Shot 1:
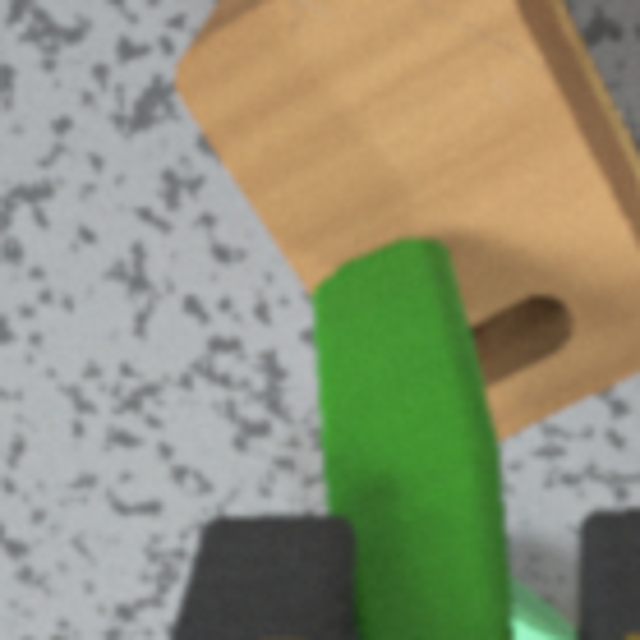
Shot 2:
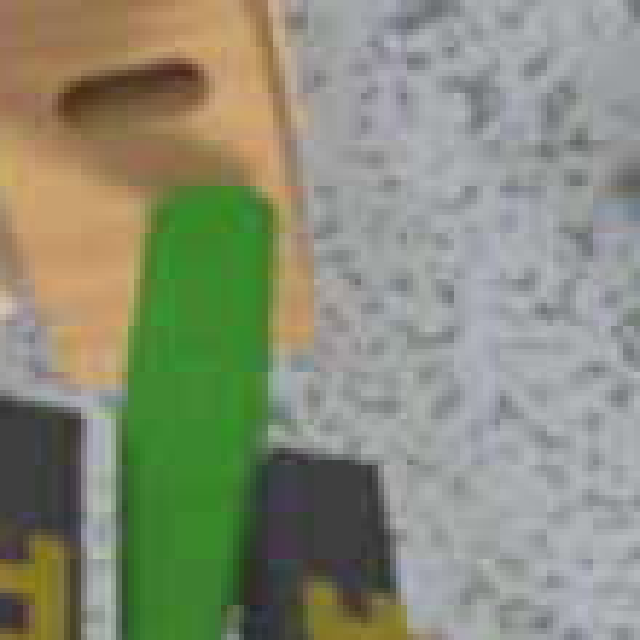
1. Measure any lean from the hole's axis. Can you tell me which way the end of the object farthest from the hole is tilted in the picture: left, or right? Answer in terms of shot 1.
Right

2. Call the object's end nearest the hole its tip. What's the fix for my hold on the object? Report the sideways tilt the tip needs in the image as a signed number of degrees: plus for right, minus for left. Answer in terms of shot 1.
7°

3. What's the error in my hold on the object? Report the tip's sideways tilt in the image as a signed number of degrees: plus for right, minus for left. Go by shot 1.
-7°

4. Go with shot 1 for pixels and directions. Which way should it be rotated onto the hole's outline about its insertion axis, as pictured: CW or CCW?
CCW

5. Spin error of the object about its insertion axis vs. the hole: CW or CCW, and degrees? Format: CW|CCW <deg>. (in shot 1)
CW 8

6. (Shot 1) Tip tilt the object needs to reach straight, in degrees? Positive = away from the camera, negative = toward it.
+2°

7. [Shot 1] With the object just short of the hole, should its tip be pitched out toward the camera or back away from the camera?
Back away from the camera

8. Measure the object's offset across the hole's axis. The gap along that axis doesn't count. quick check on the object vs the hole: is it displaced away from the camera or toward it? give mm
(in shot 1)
toward the camera, 8.0 mm

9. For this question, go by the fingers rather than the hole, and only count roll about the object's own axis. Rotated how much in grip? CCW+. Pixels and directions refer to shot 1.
+20°

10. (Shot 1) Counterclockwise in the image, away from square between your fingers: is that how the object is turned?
Yes

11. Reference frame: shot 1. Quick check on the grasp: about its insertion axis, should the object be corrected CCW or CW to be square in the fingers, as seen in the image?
CW

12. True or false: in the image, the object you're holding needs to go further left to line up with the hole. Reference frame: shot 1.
False

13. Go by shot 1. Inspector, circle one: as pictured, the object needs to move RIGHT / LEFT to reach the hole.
Right

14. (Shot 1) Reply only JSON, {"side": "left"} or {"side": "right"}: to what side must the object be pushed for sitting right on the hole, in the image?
{"side": "right"}
